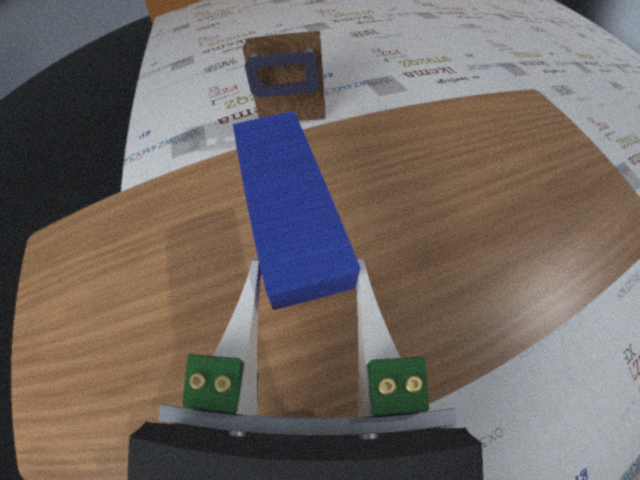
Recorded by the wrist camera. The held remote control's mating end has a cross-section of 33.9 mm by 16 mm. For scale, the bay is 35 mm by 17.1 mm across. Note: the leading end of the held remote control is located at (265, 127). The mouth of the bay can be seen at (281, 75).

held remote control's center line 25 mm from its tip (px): (273, 156)
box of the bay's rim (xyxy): [256, 63, 306, 87]
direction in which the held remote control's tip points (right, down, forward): [-0.29, -0.81, 0.52]
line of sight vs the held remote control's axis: 36.6°
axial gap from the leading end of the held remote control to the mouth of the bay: 71.4 mm
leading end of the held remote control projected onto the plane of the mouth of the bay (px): (277, 69)

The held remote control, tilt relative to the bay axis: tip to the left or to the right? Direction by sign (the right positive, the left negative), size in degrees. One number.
-15.9

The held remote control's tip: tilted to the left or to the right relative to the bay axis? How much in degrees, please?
left, 15.9°

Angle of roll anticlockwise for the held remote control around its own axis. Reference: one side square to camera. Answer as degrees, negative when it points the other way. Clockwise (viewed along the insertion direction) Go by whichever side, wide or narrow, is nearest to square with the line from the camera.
-6.0

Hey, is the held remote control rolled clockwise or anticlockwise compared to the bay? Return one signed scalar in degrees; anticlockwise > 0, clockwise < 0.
-3.6

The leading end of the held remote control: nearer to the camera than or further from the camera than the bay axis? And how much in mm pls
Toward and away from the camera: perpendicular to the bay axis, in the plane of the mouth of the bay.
nearer, 4.7 mm

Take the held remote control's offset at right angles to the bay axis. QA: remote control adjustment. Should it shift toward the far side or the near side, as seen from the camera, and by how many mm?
Far side, 4.7 mm

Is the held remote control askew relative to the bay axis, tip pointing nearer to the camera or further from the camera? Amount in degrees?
further, 4.8°

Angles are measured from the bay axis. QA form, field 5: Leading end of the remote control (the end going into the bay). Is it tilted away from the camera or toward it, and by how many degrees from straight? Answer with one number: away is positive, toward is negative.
4.8°

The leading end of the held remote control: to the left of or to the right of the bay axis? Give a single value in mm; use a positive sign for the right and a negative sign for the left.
-3.8
